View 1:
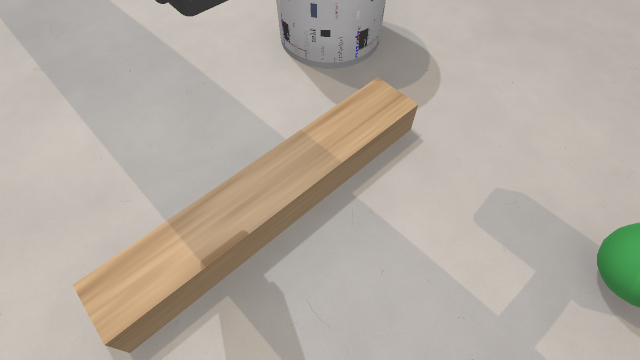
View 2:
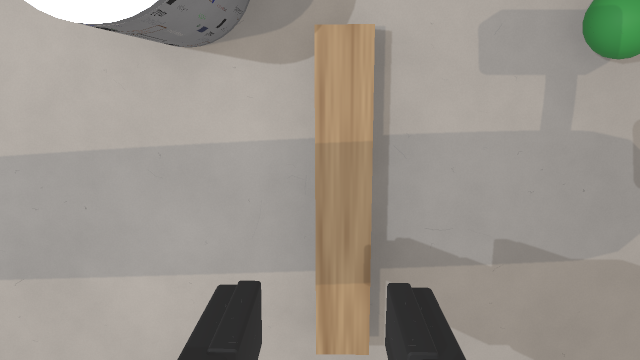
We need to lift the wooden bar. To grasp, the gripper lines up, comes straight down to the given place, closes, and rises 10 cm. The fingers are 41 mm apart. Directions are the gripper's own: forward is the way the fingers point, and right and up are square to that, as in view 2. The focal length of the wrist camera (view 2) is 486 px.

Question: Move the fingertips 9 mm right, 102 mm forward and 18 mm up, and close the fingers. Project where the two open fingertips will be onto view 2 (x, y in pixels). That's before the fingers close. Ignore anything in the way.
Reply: (304, 192) and (382, 193)

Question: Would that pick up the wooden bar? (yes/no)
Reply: no

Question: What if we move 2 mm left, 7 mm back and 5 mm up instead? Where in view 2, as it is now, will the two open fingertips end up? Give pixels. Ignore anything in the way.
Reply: (251, 307) and (382, 309)

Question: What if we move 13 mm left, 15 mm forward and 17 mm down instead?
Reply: (232, 337) and (343, 338)

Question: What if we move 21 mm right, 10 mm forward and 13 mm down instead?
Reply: (325, 334) and (441, 336)

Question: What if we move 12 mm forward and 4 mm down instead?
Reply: (266, 309) and (381, 310)

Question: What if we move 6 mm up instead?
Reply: (261, 296) and (386, 298)

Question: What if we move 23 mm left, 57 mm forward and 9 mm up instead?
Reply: (226, 234) and (319, 235)

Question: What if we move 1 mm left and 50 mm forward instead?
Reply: (274, 259) and (369, 260)
